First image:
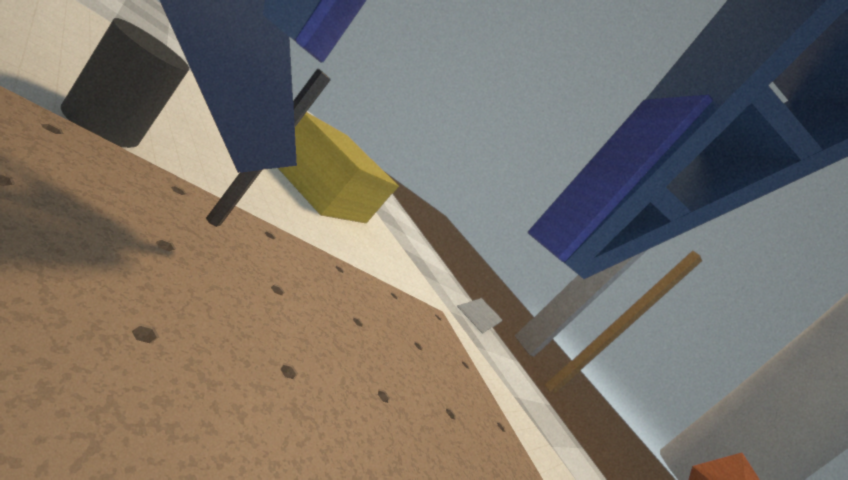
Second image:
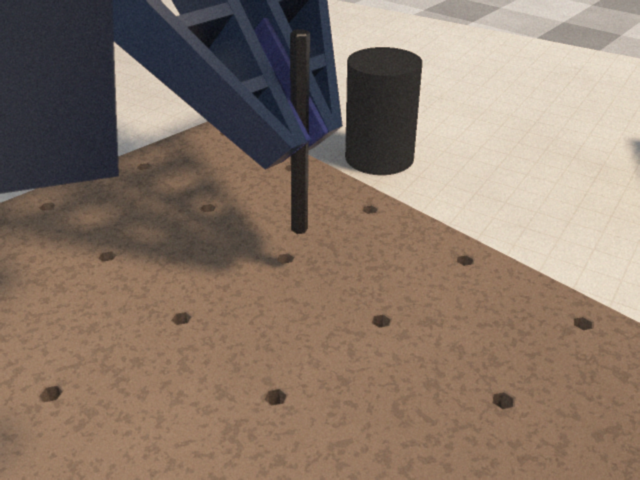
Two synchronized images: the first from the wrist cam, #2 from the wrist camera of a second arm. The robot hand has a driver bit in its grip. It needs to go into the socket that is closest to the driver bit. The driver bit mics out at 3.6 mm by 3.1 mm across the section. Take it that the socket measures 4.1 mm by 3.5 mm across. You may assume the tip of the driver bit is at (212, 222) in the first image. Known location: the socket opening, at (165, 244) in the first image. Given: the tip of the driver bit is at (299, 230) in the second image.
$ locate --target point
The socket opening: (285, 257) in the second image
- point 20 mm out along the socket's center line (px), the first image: (214, 178)
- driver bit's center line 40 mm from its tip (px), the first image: (317, 83)
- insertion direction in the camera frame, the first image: [-0.66, 0.73, 0.19]
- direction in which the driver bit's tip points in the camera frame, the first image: [-0.65, 0.74, 0.17]
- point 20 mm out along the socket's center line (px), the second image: (282, 181)
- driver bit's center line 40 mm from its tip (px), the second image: (299, 46)
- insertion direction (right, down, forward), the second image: [0.00, 0.80, 0.60]
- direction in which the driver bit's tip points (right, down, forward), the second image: [-0.02, 0.81, 0.58]
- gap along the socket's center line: 10.2 mm
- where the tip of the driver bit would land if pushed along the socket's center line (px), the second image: (300, 267)
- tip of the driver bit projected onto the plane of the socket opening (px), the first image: (188, 254)
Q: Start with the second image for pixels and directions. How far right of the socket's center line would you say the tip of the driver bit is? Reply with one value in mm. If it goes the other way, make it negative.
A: 3.3
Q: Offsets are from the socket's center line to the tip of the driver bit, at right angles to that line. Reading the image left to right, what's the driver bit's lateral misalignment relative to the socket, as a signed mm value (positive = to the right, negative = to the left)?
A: +3.3 mm
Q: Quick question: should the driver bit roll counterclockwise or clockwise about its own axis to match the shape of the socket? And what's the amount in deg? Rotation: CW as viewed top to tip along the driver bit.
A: counterclockwise, 2°
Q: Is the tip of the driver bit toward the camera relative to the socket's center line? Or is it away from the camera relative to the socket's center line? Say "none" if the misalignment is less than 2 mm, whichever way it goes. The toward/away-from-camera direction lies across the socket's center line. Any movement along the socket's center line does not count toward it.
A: toward
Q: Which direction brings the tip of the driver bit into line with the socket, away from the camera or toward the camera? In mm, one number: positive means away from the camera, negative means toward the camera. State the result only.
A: 3.9
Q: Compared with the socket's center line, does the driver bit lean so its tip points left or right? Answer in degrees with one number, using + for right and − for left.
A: -1
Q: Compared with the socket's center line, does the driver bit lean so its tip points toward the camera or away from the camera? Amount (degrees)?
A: toward, 1°
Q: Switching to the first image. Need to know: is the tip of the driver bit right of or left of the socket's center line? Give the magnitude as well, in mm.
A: right, 5.0 mm
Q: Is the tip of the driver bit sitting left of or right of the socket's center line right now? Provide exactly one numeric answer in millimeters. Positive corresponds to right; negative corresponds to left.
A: 5.0
